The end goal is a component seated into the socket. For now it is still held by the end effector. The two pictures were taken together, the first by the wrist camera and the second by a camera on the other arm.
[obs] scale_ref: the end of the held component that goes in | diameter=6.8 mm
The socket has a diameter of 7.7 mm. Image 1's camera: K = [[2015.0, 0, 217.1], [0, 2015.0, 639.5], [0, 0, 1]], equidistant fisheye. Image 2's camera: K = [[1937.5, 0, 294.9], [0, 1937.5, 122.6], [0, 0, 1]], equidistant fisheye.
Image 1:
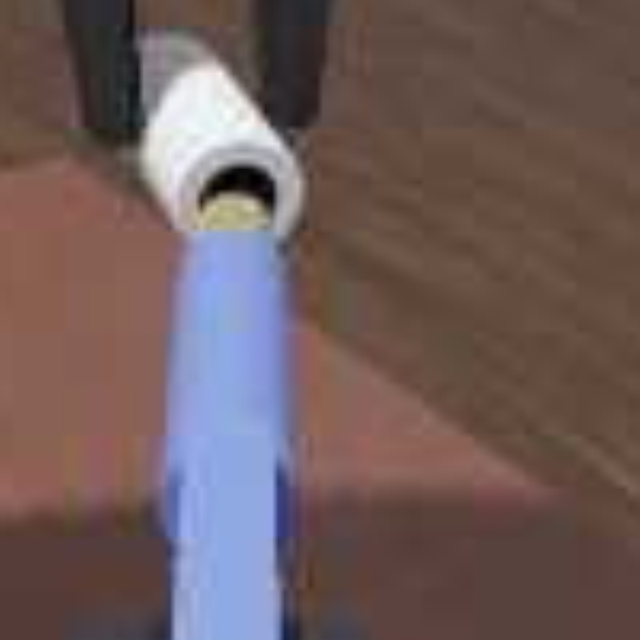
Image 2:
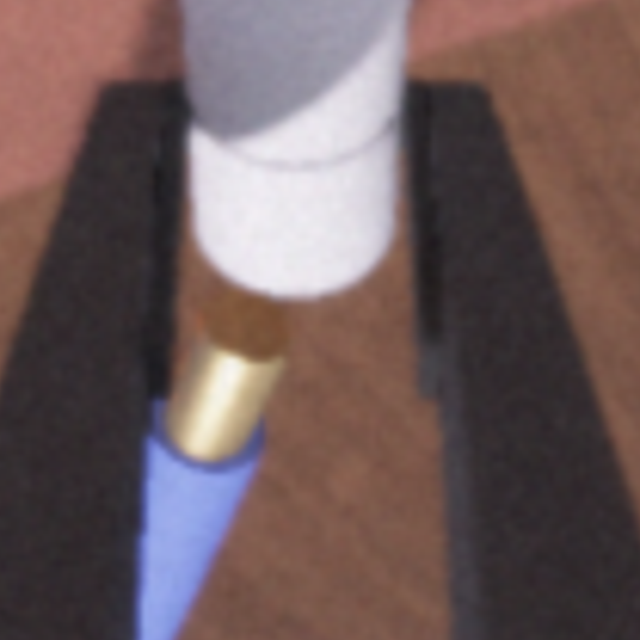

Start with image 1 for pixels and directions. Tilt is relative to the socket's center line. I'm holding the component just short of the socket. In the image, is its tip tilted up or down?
Down

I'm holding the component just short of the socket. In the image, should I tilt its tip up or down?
Up

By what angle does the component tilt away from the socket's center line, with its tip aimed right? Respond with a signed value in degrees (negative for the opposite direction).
16

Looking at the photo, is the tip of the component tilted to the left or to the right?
To the right.

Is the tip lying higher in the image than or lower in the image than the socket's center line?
Higher

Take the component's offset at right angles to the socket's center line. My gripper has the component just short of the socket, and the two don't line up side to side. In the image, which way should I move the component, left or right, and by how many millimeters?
Right, 3.3 mm

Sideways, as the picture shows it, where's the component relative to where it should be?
Too far left
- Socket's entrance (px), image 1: (238, 200)
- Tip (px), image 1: (233, 228)
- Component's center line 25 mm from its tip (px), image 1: (231, 342)
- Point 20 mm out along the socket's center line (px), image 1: (303, 296)
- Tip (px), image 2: (247, 325)
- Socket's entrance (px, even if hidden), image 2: (295, 215)
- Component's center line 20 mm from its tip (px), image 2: (179, 484)
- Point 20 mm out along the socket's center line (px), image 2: (295, 380)
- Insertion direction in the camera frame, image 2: [0.00, -0.64, -0.77]
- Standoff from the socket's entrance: 9.7 mm
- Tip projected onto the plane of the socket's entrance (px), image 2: (244, 241)
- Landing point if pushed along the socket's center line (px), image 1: (204, 184)

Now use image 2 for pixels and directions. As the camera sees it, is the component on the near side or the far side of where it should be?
the near side
